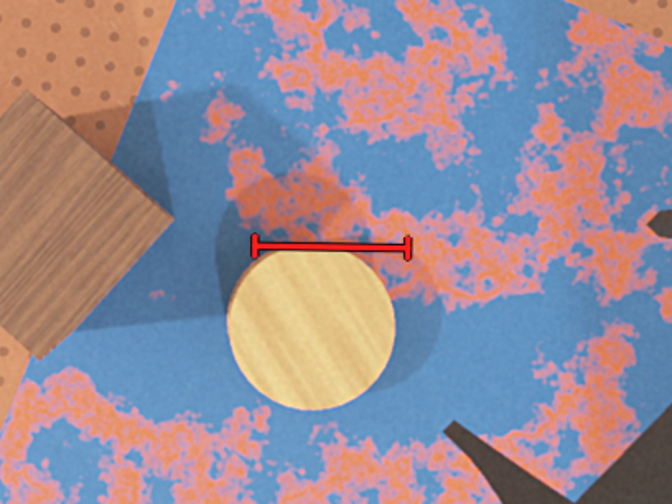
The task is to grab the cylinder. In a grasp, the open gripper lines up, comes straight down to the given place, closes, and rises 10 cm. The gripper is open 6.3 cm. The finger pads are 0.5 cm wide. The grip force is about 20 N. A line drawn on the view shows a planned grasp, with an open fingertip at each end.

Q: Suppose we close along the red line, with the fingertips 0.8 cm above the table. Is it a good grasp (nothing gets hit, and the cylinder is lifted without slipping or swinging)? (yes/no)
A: no
